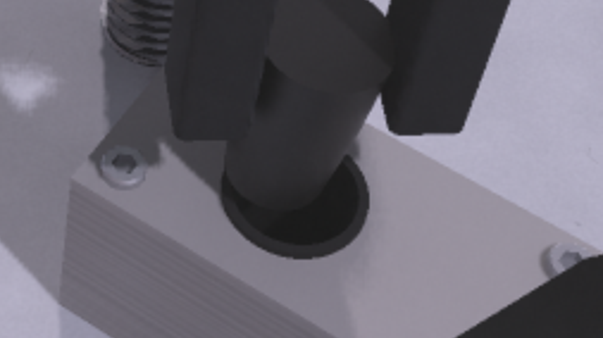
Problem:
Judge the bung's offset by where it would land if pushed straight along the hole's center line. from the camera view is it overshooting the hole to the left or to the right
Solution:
to the left
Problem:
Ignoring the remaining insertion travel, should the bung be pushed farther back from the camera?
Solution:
No.
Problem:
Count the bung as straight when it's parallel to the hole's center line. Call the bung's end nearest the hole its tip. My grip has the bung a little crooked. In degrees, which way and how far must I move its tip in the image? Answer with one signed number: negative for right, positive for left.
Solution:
-5°
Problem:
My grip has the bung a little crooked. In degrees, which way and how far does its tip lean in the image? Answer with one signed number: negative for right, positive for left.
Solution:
5°
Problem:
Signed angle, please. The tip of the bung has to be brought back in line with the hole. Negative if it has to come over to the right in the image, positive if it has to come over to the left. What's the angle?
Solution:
-5°
